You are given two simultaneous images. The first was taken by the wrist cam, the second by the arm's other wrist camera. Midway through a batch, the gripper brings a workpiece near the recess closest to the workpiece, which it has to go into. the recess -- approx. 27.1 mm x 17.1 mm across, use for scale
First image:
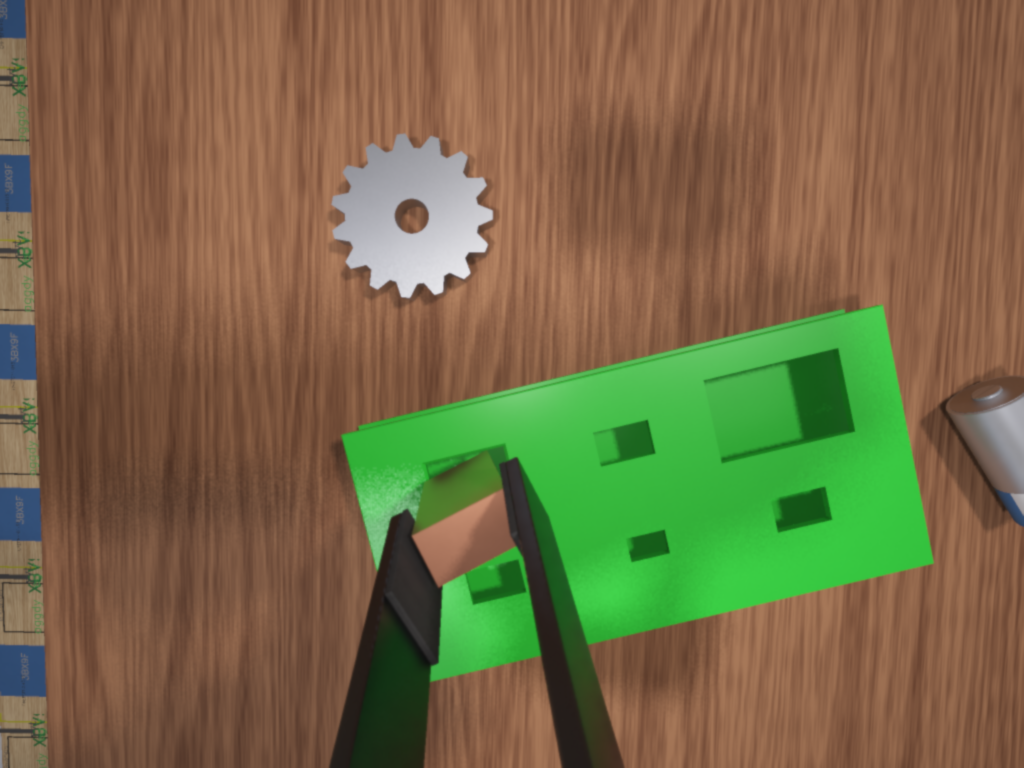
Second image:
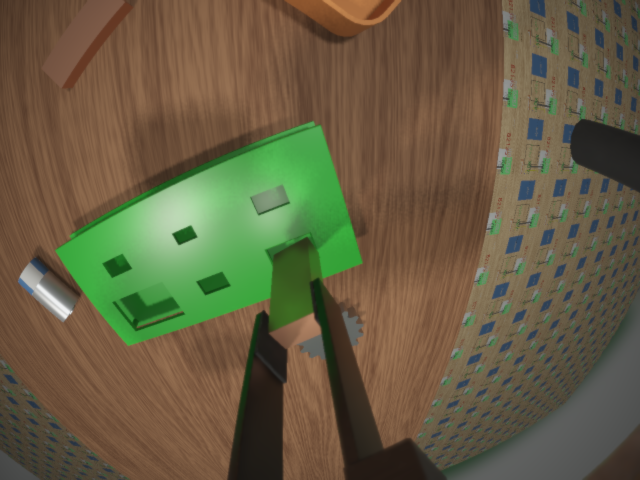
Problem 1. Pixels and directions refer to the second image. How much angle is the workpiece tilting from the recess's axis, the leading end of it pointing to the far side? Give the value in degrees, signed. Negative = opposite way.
-2
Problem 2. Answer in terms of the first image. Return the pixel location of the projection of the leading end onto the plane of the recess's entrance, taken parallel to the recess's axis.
(465, 482)
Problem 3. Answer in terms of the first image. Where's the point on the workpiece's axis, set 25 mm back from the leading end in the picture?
(466, 500)
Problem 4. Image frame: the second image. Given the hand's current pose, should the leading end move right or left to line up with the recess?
left
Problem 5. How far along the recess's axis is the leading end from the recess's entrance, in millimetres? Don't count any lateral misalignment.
1.5 mm
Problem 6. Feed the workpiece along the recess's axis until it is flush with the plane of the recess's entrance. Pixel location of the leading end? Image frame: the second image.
(295, 252)
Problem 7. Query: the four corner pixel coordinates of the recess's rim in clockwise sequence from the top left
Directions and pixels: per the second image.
(266, 250), (309, 233), (318, 257), (277, 272)
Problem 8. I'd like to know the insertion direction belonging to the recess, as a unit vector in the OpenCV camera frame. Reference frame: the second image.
[-0.19, -0.45, 0.87]
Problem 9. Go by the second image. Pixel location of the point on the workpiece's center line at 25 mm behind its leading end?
(297, 279)
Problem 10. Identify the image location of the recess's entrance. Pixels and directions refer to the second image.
(293, 253)
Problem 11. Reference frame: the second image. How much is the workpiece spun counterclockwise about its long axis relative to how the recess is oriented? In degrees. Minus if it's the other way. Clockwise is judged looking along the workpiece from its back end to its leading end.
13
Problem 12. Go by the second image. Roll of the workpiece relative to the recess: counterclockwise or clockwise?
counterclockwise
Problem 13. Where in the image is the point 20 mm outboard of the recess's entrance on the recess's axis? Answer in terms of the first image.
(465, 495)
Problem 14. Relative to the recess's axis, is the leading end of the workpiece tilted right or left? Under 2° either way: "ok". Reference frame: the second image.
right
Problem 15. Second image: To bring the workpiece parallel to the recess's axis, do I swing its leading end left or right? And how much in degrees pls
6° left
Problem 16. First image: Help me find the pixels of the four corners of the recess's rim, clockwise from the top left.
(425, 465), (503, 446), (515, 494), (437, 513)
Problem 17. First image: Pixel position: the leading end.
(464, 483)
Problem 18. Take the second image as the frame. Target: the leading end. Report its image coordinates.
(296, 253)
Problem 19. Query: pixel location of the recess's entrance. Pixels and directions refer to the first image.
(470, 480)
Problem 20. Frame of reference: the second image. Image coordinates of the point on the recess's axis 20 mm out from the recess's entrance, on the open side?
(297, 272)
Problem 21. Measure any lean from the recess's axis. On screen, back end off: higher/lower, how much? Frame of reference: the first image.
Higher, 3°
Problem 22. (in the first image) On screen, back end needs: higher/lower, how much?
Lower, 3°
